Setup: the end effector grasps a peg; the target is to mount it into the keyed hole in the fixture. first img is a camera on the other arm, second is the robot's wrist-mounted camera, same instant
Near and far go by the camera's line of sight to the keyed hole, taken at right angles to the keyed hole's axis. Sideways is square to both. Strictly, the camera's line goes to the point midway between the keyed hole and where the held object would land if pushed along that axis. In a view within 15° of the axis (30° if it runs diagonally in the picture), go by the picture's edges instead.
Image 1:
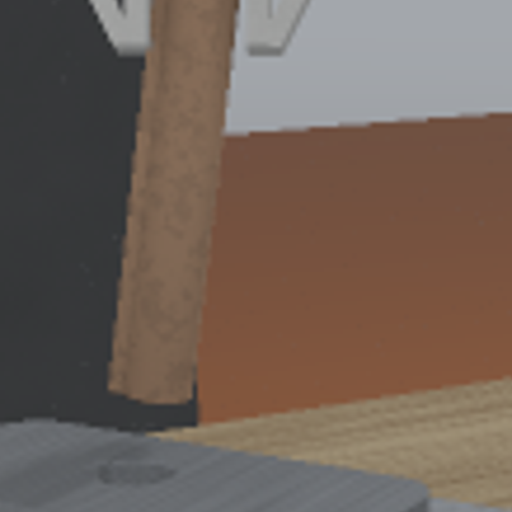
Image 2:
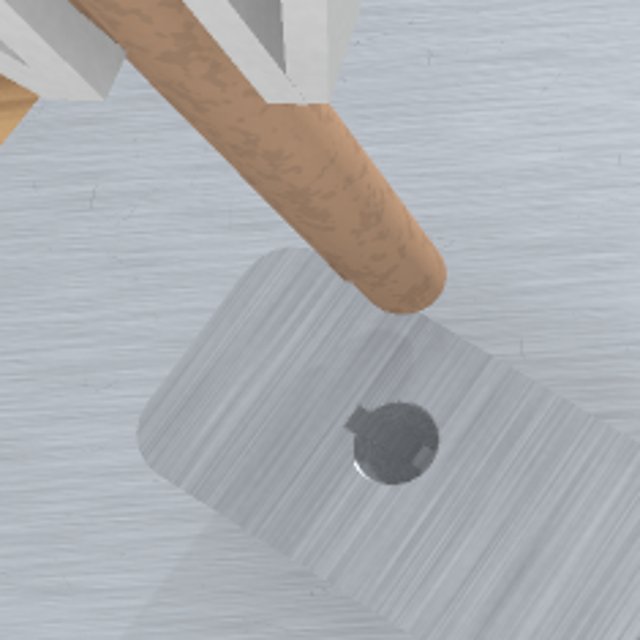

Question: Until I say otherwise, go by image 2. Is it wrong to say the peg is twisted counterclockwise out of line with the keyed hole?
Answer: No
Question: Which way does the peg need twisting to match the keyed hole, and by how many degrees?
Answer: Clockwise, 29.4°
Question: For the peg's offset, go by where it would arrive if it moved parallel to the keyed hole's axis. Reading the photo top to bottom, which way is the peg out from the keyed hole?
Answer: Toward the top
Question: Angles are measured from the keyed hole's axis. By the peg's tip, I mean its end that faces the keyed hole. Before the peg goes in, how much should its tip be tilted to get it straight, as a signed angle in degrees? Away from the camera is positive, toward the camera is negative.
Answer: -6.2°
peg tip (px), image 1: (156, 394)
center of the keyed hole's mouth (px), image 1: (135, 473)
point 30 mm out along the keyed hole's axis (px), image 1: (131, 224)
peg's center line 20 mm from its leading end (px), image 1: (174, 239)
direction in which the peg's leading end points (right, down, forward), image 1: [-0.14, 0.97, 0.20]
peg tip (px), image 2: (404, 275)
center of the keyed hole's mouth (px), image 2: (394, 442)
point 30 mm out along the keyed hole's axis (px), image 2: (231, 348)
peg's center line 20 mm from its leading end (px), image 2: (332, 191)
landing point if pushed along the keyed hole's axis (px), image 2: (423, 293)
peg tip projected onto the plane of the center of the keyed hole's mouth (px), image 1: (156, 431)
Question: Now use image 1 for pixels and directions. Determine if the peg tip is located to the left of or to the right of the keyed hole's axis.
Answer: right
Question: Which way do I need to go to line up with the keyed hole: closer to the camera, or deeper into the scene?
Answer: Closer to the camera.
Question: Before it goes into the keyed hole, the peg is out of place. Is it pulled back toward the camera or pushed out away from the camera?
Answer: Pushed out
